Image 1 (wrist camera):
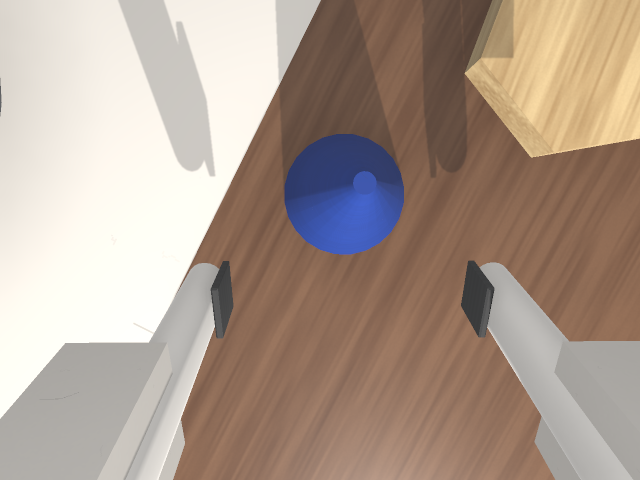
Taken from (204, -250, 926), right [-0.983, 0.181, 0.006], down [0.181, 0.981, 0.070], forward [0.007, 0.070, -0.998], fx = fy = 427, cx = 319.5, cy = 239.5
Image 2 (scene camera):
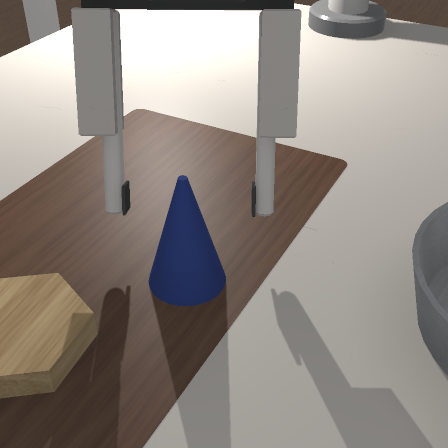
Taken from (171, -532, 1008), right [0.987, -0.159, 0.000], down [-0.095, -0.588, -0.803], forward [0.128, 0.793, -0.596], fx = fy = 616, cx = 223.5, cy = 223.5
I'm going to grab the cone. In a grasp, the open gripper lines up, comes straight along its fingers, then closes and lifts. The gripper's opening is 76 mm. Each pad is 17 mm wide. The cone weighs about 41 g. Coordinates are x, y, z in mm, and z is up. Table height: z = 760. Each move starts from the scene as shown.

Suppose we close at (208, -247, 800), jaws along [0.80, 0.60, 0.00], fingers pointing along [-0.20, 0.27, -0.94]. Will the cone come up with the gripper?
Yes.

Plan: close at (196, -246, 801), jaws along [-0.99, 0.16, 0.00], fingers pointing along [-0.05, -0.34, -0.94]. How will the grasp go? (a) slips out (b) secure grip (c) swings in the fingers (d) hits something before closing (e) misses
b

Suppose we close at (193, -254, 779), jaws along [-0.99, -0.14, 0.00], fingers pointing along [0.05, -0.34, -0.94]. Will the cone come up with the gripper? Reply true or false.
true

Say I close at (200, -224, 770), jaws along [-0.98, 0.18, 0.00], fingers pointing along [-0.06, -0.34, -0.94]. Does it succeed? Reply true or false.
false

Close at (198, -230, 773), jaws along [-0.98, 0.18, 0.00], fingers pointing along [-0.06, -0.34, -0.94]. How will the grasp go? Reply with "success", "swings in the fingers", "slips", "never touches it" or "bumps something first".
slips

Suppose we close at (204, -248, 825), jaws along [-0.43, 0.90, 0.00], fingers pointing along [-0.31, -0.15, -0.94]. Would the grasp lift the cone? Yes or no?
No

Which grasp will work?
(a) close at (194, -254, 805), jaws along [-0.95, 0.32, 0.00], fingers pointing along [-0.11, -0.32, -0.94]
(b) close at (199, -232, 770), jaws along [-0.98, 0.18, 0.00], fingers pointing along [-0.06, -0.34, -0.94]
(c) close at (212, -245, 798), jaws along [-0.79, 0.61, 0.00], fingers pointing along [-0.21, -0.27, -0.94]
(a)

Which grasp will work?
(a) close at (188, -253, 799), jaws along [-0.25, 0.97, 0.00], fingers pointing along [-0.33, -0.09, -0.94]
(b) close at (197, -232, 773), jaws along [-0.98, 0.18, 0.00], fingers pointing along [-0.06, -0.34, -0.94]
(a)
